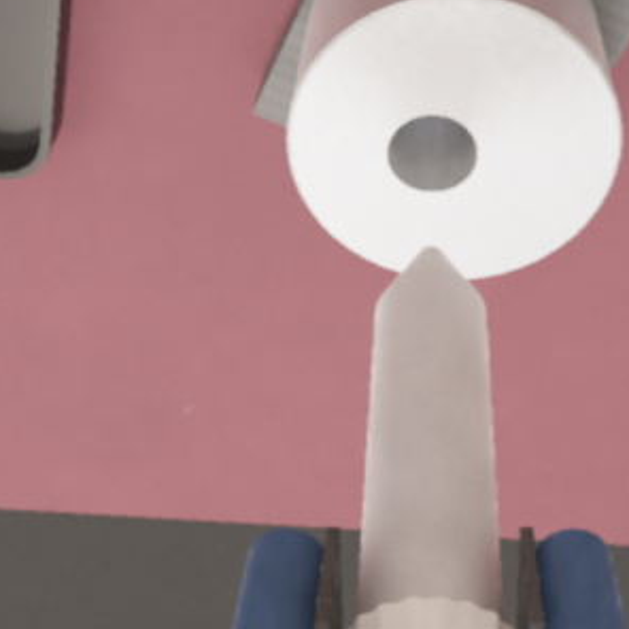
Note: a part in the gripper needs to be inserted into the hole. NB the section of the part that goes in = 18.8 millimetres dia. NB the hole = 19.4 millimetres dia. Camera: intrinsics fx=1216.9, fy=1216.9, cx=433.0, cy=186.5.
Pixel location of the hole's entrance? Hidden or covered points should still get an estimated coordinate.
(432, 154)
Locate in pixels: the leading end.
(431, 255)
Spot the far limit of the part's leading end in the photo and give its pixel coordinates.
(431, 266)
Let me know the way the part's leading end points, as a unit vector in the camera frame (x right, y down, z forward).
[0.00, -0.56, 0.83]
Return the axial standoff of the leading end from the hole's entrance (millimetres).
38.5 mm
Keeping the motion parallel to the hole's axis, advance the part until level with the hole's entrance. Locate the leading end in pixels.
(431, 144)
